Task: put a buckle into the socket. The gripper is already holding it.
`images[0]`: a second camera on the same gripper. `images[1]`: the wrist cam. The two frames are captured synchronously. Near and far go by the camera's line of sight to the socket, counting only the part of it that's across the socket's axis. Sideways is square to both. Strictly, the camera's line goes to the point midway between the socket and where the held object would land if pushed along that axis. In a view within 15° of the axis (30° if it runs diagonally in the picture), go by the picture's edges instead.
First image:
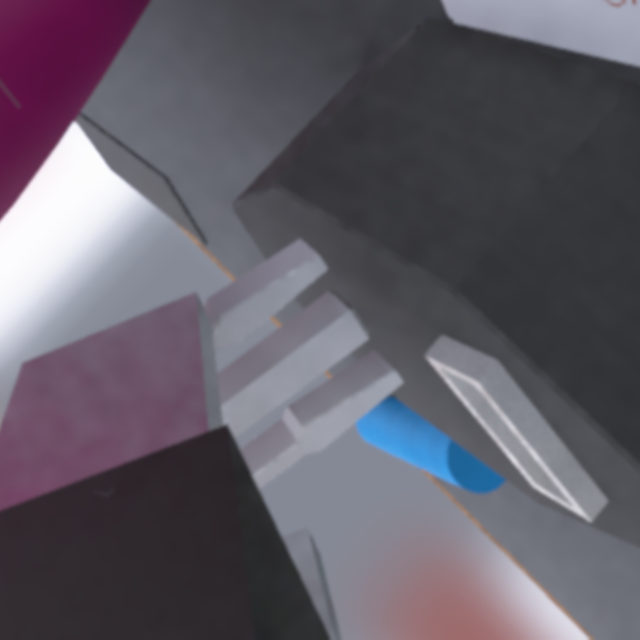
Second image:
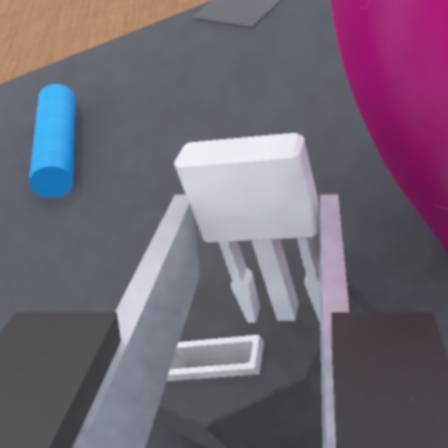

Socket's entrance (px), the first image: [508, 438]
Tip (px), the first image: [352, 311]
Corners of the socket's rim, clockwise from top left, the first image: [438, 366], [475, 385], [576, 509], [536, 485]
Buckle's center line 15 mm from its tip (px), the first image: [244, 391]
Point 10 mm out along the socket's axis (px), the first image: [450, 507]
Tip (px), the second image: [288, 313]
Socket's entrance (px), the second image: [209, 355]
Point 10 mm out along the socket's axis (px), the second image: [191, 335]
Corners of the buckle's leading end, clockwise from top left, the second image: [251, 305], [330, 303], [327, 321], [247, 322]
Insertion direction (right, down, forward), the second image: [0.30, 0.71, 0.64]
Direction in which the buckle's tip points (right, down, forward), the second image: [0.19, 0.84, 0.51]
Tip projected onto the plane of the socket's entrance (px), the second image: [291, 317]
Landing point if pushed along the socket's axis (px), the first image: [363, 298]
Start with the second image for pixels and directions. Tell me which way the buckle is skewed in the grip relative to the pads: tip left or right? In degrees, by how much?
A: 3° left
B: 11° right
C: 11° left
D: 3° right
B
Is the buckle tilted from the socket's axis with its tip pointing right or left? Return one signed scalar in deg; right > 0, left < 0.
-11
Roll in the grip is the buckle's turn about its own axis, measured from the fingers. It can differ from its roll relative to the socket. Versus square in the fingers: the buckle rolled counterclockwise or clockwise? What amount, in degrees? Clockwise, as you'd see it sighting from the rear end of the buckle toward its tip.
Clockwise, 8°
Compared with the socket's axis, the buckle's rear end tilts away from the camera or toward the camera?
Away
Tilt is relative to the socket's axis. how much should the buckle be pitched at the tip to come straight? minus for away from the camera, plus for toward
-5°
